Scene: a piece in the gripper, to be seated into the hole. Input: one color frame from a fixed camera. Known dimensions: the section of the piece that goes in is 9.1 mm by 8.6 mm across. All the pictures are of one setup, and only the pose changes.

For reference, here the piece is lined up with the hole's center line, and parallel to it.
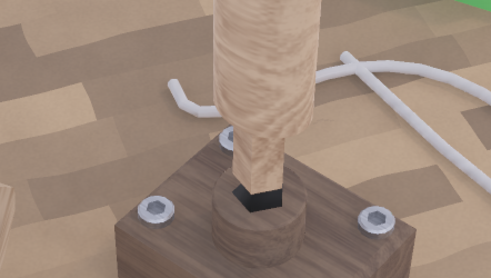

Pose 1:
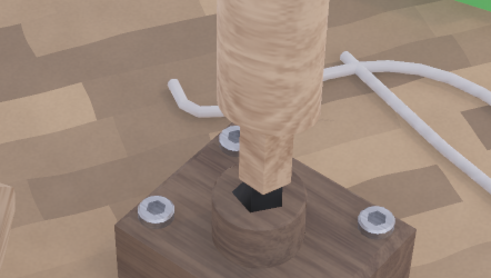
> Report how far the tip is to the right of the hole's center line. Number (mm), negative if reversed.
+1
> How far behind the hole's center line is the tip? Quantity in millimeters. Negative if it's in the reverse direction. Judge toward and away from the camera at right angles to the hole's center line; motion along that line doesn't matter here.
+1
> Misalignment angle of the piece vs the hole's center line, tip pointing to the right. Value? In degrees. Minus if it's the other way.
0
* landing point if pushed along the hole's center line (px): [264, 188]
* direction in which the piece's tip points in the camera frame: [-0.03, 0.64, 0.77]
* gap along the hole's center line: 3 mm

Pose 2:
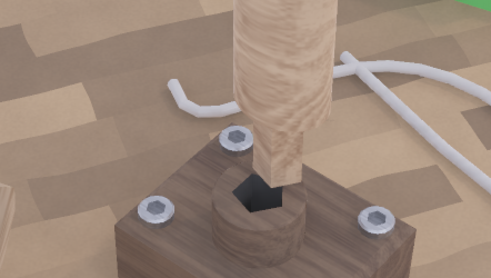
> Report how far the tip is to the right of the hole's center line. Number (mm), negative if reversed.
+3
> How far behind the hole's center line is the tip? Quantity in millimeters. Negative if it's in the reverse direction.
+5
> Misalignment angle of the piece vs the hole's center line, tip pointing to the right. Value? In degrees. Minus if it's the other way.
+1
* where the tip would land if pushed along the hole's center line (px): [279, 171]
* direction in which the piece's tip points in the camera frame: [-0.01, 0.65, 0.76]
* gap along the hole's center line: 0 mm

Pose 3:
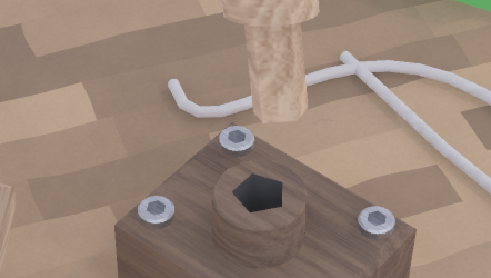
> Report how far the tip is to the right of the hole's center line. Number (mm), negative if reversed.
+3
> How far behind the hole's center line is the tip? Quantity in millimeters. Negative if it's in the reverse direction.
-2
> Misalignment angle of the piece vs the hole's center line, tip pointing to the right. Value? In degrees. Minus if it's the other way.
+8
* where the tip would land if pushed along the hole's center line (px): [276, 203]
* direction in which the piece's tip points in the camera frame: [0.10, 0.90, 0.42]
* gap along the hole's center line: 22 mm
